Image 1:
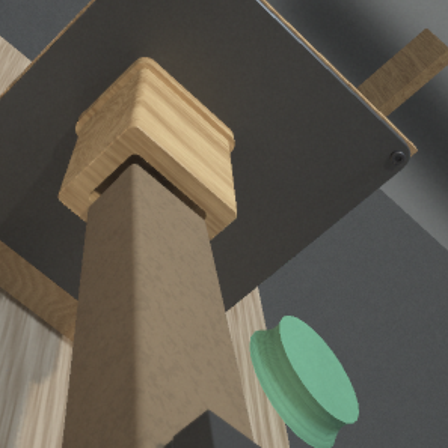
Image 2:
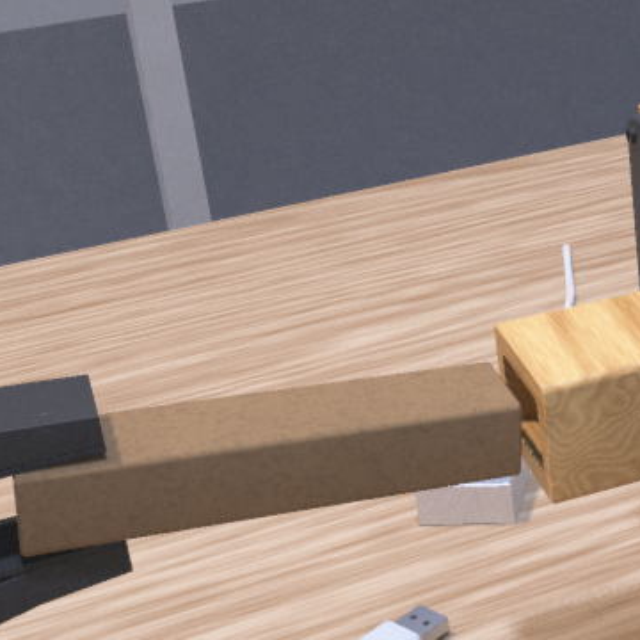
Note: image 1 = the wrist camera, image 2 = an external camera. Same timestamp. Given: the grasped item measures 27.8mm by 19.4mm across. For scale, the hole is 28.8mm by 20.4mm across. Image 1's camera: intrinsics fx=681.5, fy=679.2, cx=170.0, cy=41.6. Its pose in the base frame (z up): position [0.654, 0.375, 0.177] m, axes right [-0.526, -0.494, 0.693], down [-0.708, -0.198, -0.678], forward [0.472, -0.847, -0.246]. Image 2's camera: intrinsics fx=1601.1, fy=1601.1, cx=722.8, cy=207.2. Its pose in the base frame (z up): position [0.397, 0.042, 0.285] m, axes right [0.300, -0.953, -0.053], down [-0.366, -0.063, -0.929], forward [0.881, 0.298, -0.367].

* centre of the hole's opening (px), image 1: (147, 206)
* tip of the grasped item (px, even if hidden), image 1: (147, 215)
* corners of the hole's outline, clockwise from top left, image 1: (85, 197), (134, 151), (209, 215), (159, 258)
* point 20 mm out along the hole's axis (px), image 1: (143, 249)
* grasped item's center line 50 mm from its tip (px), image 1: (154, 336)
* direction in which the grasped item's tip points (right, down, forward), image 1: [-0.06, -0.25, 0.97]
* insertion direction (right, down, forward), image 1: [0.03, -0.32, 0.95]
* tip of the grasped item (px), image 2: (505, 416)
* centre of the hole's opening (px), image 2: (522, 412)
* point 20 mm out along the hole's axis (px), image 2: (444, 431)
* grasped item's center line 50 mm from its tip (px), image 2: (300, 447)
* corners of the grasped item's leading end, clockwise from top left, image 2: (489, 362), (521, 406), (521, 472), (489, 426)
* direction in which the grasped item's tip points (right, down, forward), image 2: [0.91, -0.09, 0.41]
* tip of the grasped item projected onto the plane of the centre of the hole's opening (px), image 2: (523, 412)
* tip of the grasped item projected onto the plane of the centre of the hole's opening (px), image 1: (148, 206)
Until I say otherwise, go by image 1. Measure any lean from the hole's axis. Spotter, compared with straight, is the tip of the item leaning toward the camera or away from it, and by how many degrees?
Away from the camera, 5°
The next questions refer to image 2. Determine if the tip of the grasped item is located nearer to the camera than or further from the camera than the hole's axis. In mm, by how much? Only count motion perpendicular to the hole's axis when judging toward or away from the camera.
0 mm
